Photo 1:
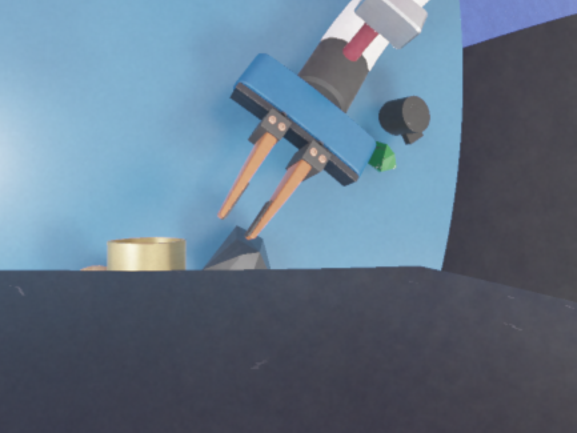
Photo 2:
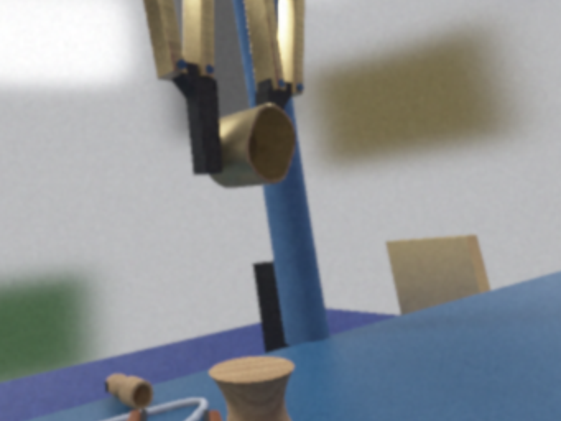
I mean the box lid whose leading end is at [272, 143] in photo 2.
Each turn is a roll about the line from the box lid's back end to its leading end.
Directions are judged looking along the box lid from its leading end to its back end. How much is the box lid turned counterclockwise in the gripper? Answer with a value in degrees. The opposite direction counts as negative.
-31

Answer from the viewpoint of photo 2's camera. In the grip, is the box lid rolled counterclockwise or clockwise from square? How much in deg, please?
Clockwise, 31°

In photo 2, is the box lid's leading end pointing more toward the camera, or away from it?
Toward
